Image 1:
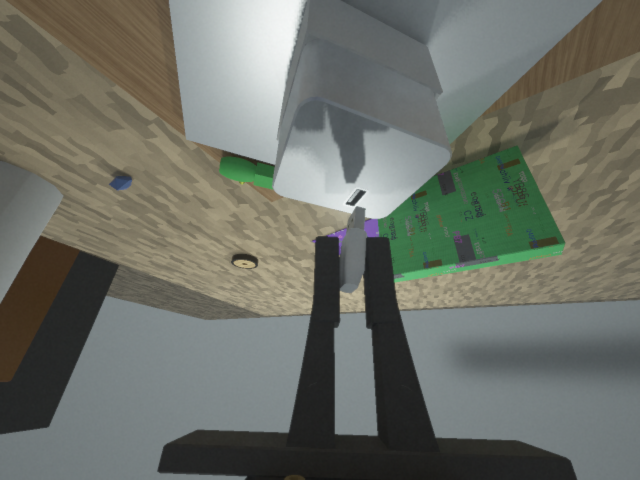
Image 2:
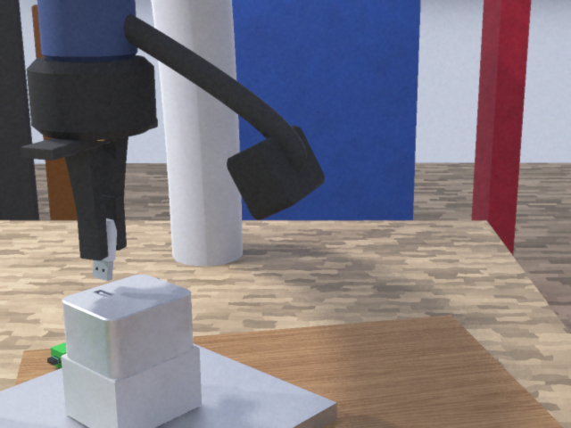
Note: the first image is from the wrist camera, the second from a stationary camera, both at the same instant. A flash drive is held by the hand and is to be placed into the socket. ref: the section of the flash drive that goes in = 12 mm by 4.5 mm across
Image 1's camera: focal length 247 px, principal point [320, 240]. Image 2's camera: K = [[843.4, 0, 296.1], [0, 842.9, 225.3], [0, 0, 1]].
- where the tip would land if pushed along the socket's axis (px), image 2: [103, 293]
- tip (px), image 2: [102, 278]

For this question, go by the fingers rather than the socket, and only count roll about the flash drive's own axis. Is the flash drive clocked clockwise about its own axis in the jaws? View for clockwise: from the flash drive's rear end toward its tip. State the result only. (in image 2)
yes

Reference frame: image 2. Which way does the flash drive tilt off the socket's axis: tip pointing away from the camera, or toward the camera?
toward

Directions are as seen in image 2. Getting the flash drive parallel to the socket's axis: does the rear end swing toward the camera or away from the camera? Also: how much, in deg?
toward, 4.5°
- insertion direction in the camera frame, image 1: [0.03, -0.88, 0.47]
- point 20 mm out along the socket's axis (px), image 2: [100, 260]
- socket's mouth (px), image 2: [103, 293]

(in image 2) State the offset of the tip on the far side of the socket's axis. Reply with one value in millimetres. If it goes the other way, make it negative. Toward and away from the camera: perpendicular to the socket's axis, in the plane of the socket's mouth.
-0.1
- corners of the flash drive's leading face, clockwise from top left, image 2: [92, 276], [97, 275], [112, 280], [107, 281]
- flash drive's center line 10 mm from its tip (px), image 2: [103, 261]
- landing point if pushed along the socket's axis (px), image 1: [355, 197]
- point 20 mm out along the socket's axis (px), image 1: [357, 235]
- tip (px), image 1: [356, 214]
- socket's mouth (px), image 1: [355, 198]

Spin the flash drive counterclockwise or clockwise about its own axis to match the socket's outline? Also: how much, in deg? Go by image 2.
clockwise, 8.8°
